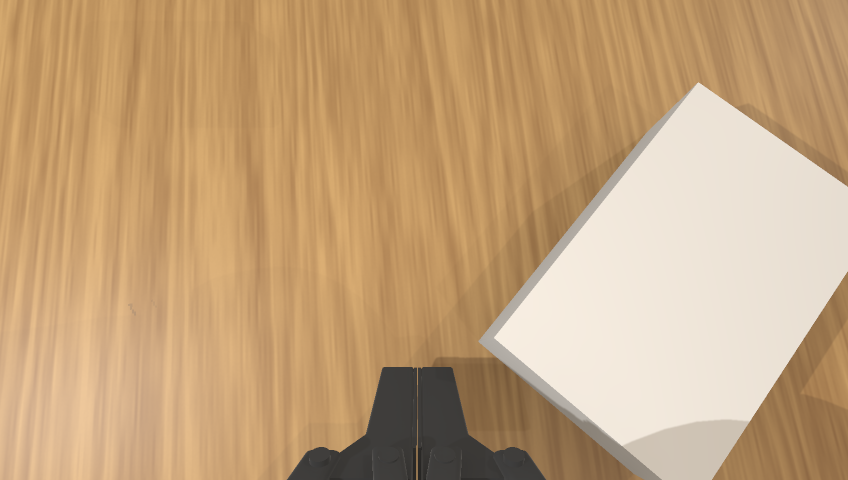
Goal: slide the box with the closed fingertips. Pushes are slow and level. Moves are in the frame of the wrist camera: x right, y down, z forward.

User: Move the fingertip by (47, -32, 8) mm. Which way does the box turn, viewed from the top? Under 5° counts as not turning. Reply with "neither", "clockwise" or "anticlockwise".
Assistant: clockwise

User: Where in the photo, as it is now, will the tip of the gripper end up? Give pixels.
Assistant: (566, 287)

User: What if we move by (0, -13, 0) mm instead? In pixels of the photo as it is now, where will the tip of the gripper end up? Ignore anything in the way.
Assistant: (417, 351)
